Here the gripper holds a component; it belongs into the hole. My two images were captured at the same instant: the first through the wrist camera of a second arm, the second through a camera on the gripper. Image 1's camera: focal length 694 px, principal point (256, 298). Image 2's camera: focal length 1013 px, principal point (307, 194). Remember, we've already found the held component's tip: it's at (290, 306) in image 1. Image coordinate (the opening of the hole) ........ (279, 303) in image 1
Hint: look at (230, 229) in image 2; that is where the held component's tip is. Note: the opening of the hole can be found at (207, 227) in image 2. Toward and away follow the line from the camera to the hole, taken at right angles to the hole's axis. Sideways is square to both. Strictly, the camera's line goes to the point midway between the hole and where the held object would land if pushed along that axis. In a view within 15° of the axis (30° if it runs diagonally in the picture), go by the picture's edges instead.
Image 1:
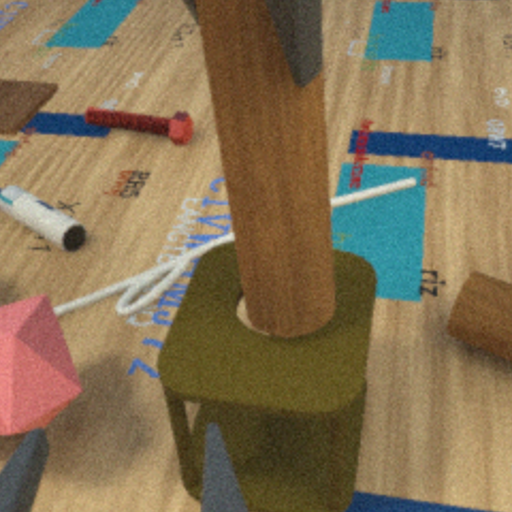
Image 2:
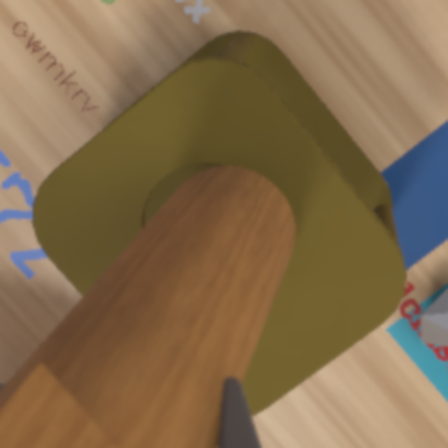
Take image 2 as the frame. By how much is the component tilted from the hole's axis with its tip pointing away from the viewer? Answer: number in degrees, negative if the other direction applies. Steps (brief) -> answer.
If it were straight, the component would be seen about 18° from end-on
It's seen about 21° from end-on
Its tail end leans 21 - 18 = 3° away from the viewer, so its tip points toward the viewer
So: -3
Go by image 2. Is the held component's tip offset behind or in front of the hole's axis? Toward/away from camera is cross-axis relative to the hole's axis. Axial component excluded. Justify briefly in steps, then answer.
Image 2: tip at (230, 229), hole at (207, 227)
Image 1: tip at (290, 306), hole at (279, 303)
Let g be the gap along the axis, d the offset away from image 2's camera, and s the offset to the right in image 2
s ≈ 4.2 mm
In image 2 it looks -1.3 mm out along the axis: 0.31 g + 0.95 d - 0.03 s = -1.3
In image 1 it looks -0.9 mm out along the axis: 0.72 g - 0.2 d - 0.66 s = -0.9
Solving: g = 2.1 mm, d = -1.9 mm
So: in front
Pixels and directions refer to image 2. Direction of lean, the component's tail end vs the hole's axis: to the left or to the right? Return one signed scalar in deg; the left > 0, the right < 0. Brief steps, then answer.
Tip at (230, 229)
50 mm back along its center line: (167, 332)
If it were straight, that would be at (194, 327)
The difference has a component of 22.8 px to the left
At about 6.85 px/mm, that's 22.8 / 6.85 = 3.3 mm
Its tail end leans asin(3.3 / 50) = 4° that way, so its tip points to the right
So: 4
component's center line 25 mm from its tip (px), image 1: (282, 234)
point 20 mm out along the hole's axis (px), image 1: (278, 250)
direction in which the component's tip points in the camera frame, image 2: [0.11, -0.27, 0.96]
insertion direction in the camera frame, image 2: [0.03, -0.25, 0.97]
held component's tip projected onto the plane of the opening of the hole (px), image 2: (231, 226)
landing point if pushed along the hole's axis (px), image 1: (290, 311)
